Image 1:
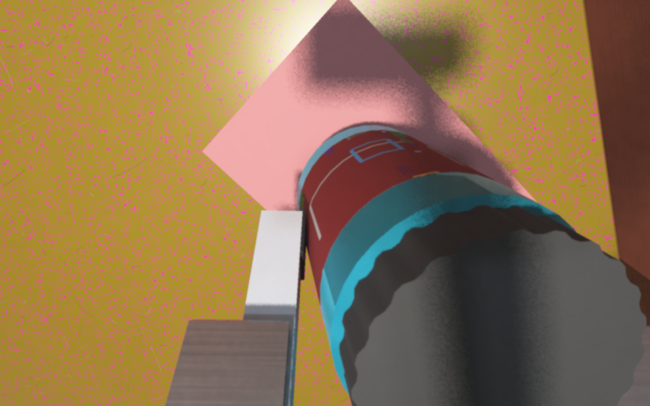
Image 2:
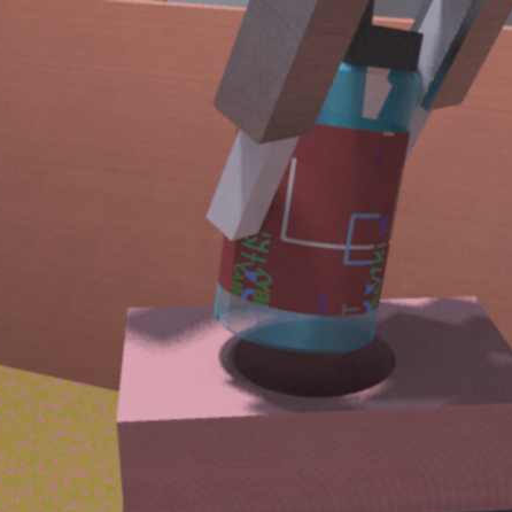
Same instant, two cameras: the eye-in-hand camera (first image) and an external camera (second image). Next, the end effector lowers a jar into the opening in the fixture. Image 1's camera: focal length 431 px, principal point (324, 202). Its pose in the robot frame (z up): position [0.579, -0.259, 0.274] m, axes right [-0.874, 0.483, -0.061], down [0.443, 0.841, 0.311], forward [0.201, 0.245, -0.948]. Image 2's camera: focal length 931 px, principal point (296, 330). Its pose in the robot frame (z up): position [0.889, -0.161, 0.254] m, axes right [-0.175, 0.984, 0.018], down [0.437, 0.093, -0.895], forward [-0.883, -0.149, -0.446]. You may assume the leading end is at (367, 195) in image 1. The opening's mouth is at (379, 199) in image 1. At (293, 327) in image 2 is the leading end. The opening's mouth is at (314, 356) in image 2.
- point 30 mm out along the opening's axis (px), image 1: (383, 224)
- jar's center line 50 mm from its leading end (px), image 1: (406, 246)
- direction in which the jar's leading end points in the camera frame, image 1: [-0.14, -0.31, 0.94]
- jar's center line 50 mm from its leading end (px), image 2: (314, 187)
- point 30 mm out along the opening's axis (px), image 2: (316, 279)
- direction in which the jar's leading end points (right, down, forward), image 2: [-0.15, 0.94, 0.30]
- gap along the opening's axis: 11.9 mm
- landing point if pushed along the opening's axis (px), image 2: (292, 357)
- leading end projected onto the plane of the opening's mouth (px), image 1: (366, 187)
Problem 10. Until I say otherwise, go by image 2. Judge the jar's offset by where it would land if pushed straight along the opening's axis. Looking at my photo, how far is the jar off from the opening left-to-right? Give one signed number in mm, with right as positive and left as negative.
-7.7 mm
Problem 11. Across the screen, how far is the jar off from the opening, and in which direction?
7.7 mm to the left
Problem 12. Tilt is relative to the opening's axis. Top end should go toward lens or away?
toward
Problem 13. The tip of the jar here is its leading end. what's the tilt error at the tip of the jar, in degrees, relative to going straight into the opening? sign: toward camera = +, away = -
+9°
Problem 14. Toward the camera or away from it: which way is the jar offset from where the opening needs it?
Toward
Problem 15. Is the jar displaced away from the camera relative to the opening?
No
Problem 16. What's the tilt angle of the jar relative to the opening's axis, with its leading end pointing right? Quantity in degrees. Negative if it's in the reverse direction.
-7
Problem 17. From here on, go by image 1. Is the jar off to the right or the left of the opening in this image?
The left
